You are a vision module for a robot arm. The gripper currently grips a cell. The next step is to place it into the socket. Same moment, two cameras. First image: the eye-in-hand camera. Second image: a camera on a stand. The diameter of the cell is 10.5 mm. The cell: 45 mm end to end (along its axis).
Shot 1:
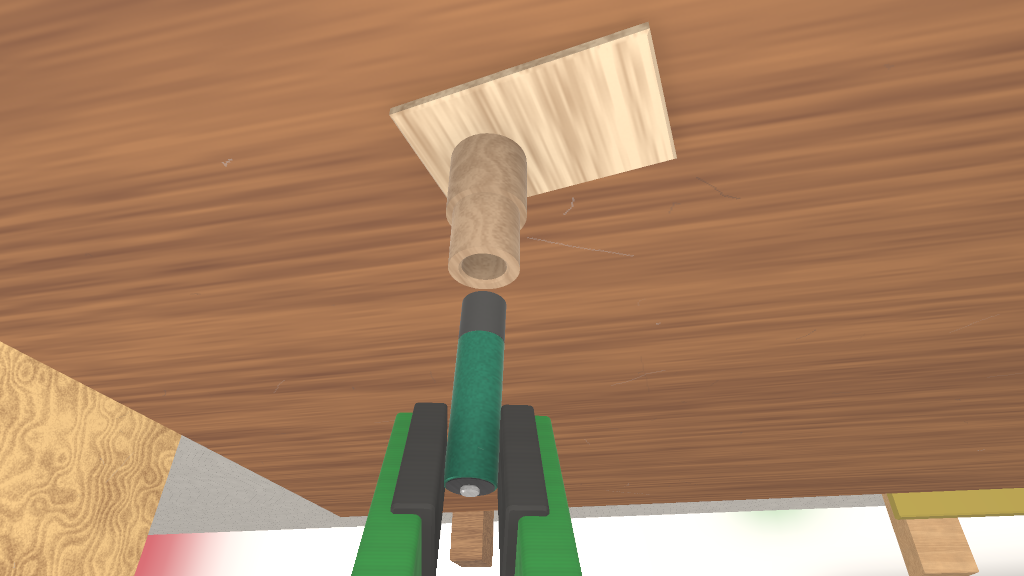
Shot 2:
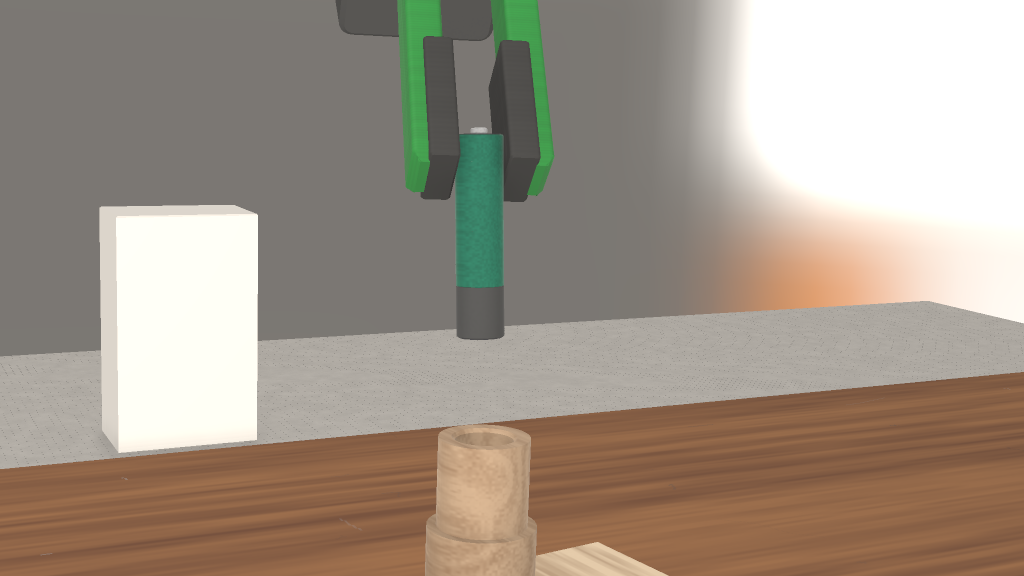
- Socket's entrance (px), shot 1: x=484, y=269
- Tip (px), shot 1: x=484, y=303
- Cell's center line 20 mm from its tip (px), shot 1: x=478, y=377
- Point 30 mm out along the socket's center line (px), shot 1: x=479, y=368
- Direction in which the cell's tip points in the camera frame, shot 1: [0.04, -0.78, 0.62]
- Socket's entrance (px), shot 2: x=484, y=436
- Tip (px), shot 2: x=480, y=337
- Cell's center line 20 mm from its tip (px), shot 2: x=479, y=245
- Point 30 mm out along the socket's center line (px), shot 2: x=489, y=296
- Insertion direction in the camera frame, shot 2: [-0.04, 0.99, 0.16]
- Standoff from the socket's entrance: 19.0 mm
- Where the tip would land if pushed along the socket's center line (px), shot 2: x=477, y=421
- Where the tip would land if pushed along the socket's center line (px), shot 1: x=487, y=240
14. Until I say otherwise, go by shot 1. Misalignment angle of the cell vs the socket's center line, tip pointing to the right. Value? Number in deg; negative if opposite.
2
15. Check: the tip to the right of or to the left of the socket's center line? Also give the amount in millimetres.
0.5 mm right
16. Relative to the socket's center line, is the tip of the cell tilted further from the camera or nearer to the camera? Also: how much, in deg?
4° further
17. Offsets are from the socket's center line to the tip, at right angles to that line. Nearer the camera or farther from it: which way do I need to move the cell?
Farther from it.
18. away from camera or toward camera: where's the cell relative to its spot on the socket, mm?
toward camera, 12.3 mm
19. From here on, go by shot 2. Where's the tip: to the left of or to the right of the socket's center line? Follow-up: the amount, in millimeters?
1.6 mm left
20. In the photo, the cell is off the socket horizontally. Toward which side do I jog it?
The right side
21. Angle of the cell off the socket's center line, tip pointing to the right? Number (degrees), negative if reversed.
2
